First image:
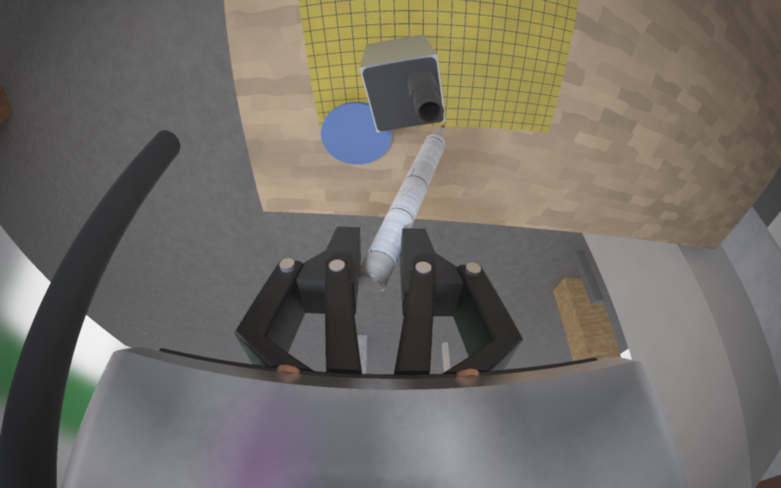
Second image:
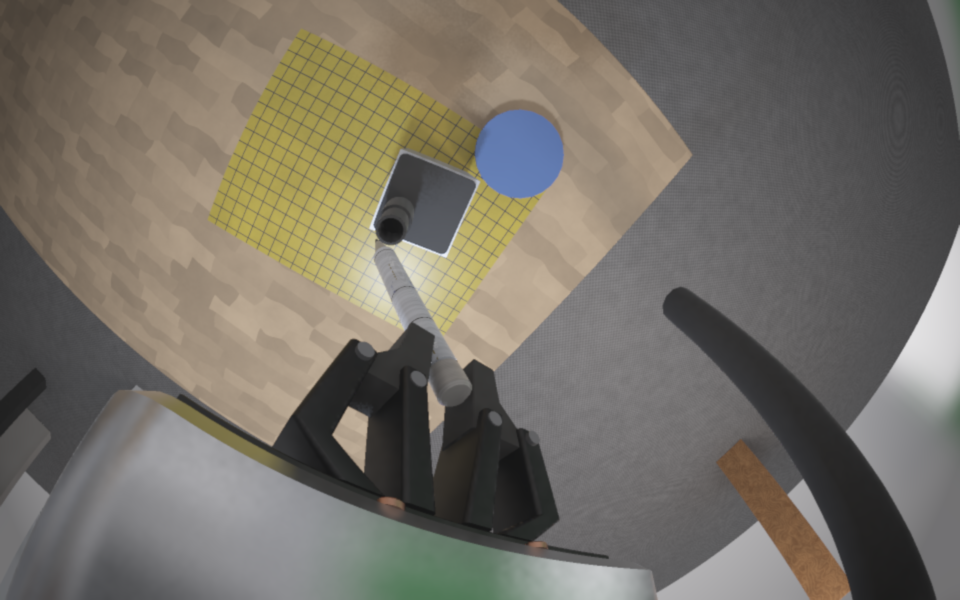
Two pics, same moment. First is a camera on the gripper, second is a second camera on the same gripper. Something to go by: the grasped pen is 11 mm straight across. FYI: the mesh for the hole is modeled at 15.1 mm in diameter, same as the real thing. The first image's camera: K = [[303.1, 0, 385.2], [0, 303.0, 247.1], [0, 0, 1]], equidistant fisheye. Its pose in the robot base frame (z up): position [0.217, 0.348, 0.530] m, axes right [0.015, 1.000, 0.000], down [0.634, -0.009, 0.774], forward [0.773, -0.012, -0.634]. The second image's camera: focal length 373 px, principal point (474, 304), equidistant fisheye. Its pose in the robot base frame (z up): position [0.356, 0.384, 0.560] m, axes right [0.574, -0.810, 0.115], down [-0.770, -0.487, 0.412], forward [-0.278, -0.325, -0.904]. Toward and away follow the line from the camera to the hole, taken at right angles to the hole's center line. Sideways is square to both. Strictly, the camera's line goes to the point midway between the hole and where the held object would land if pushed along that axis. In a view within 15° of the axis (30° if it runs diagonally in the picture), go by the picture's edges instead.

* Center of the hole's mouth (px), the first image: (430, 111)
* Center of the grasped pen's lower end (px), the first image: (443, 125)
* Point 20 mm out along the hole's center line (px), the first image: (434, 125)
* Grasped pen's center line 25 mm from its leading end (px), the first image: (433, 146)
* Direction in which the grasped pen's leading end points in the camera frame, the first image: [0.35, -0.75, 0.57]
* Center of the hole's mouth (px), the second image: (390, 230)
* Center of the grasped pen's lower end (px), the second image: (376, 239)
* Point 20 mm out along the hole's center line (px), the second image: (387, 238)
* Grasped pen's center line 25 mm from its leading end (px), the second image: (386, 260)
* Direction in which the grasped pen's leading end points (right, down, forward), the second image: [-0.41, -0.53, 0.74]
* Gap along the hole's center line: 24 mm
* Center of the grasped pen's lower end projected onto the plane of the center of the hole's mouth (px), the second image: (381, 229)
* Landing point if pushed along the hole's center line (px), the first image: (437, 108)

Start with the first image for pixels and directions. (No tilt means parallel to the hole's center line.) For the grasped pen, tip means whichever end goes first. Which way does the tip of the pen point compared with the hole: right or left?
Right

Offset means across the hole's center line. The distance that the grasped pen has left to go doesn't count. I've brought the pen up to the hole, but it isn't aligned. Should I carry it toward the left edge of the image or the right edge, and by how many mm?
The left edge, 5 mm

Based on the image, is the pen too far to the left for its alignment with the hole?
No
